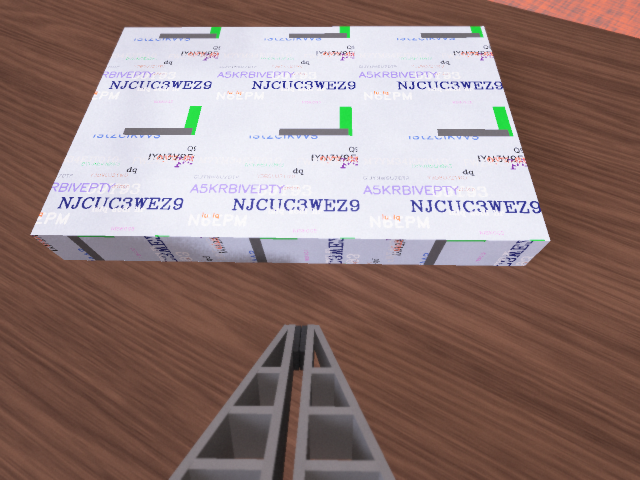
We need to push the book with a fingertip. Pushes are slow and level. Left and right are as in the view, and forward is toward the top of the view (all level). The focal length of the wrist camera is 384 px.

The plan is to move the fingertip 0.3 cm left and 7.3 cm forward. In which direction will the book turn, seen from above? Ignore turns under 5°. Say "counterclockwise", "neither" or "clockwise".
neither

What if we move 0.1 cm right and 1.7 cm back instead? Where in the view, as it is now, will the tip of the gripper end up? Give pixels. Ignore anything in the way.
(303, 380)

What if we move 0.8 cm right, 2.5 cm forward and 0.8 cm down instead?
(321, 282)

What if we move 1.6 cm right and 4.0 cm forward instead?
(341, 243)
